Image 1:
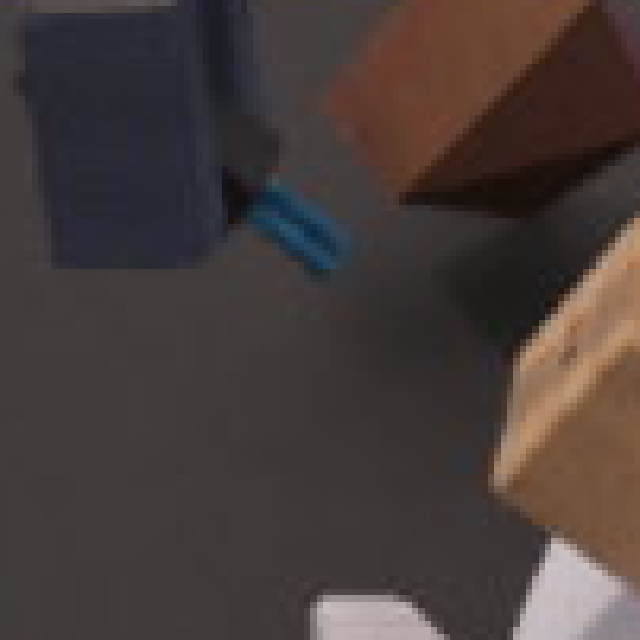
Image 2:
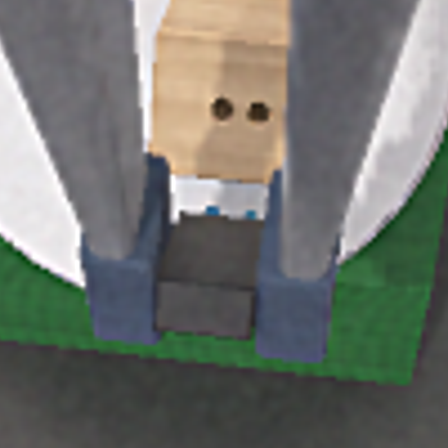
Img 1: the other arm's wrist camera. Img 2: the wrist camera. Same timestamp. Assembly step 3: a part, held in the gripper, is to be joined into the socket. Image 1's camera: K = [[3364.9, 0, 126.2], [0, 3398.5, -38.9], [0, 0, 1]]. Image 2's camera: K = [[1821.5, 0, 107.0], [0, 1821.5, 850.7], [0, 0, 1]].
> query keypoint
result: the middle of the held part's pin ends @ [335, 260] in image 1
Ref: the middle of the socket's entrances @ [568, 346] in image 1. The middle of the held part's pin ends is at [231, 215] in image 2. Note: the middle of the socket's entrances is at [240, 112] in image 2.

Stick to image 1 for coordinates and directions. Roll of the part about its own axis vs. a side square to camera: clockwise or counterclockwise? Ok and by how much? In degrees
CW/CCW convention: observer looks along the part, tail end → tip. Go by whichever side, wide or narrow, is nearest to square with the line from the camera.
Hard to tell from this view: somewhere between 47° clockwise and 11° clockwise. I'd look again from closer, or from another side.

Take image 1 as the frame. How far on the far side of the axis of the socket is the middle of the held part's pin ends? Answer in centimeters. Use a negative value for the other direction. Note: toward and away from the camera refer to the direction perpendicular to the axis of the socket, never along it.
+0.08

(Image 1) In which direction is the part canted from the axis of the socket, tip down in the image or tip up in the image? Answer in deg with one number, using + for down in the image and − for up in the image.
+3

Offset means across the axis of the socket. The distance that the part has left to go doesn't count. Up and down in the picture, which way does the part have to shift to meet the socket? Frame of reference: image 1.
Up

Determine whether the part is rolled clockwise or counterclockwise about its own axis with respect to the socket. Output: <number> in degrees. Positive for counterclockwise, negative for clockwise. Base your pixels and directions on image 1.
0
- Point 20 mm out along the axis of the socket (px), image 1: [297, 154]
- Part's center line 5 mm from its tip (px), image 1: [270, 208]
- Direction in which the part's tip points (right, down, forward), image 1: [0.78, 0.62, 0.07]
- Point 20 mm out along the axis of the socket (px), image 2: [216, 197]
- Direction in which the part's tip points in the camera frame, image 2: [0.15, -0.61, 0.77]
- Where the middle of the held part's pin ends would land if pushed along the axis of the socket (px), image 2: [247, 153]
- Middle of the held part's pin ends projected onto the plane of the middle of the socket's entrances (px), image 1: [529, 398]
